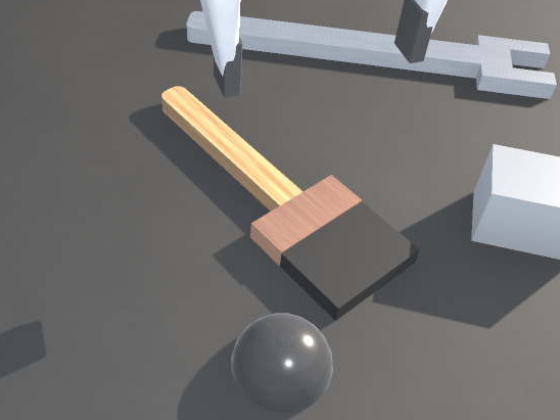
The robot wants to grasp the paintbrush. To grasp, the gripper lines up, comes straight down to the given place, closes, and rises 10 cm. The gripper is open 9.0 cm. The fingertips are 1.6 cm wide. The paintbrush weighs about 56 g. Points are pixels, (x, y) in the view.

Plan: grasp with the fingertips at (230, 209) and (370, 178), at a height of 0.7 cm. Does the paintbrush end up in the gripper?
Yes.
